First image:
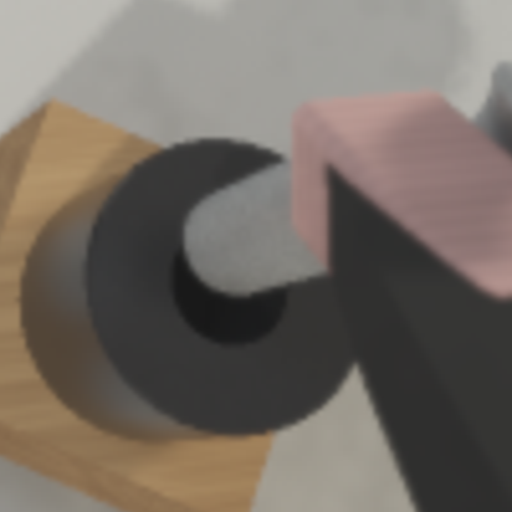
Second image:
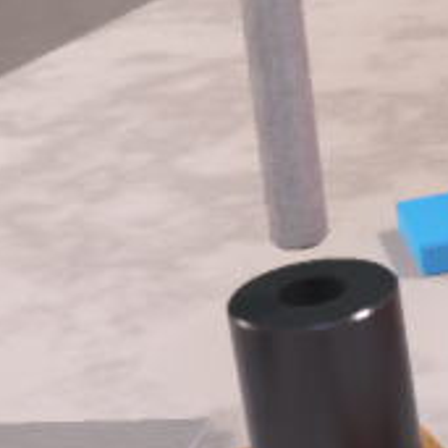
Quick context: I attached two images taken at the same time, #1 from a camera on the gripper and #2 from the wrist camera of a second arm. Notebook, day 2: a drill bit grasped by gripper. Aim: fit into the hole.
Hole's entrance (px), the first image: x=229, y=284
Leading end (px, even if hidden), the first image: x=232, y=243
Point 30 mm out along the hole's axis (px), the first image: x=361, y=245
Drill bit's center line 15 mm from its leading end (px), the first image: x=286, y=223
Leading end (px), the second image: x=299, y=241
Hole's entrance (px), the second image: x=312, y=291
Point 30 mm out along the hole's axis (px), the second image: x=277, y=69
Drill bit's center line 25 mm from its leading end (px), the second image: x=276, y=51
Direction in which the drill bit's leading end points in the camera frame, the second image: [0.10, 0.96, 0.25]
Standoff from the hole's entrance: 8.2 mm
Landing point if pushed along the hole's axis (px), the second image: x=309, y=300
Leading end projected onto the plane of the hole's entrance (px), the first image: x=201, y=253
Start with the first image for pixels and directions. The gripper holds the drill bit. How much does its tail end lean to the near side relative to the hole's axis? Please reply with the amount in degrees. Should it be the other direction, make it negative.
3
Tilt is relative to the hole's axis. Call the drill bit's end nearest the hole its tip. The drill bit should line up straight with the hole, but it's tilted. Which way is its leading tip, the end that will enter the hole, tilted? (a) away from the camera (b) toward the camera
a
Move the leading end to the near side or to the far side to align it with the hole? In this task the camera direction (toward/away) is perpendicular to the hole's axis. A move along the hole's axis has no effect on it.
Far side
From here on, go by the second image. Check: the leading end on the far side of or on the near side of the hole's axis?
Near side
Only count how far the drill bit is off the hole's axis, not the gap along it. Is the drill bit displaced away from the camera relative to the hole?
No
